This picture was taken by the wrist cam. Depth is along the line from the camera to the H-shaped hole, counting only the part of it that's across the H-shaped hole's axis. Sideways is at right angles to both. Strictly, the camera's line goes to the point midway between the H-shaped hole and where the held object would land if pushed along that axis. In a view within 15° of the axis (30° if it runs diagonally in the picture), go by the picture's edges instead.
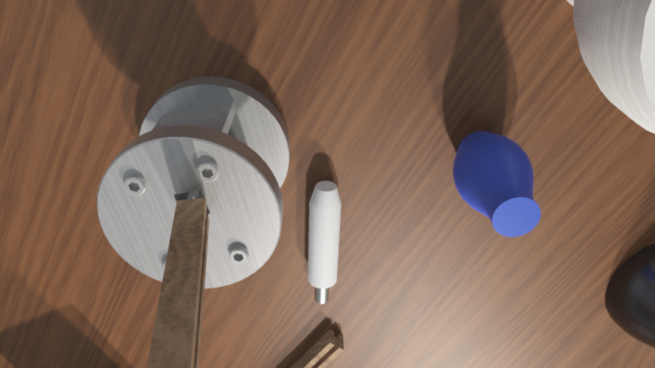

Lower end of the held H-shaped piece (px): (193, 211)
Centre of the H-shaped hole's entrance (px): (192, 204)
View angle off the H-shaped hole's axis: 35°
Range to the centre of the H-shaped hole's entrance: 14.3 cm
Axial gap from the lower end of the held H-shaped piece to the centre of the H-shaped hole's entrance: 2 mm
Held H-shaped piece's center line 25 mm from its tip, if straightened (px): (169, 274)

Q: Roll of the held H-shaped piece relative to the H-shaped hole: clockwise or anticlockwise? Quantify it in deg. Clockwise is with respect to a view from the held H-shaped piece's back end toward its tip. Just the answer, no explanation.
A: Clockwise, 10°

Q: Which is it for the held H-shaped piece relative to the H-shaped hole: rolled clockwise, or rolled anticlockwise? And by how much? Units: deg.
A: Clockwise, 10°

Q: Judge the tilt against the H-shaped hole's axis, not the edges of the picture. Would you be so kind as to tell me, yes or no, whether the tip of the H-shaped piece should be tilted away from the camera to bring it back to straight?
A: No

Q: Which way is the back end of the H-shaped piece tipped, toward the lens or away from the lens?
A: Toward the lens

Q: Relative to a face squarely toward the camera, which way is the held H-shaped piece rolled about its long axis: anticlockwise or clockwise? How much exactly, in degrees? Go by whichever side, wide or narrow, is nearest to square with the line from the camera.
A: Anticlockwise, 14°

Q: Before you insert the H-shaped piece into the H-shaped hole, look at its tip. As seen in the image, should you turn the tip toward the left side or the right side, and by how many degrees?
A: The right side, 7 degrees

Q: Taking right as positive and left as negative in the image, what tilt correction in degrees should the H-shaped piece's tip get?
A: 7°
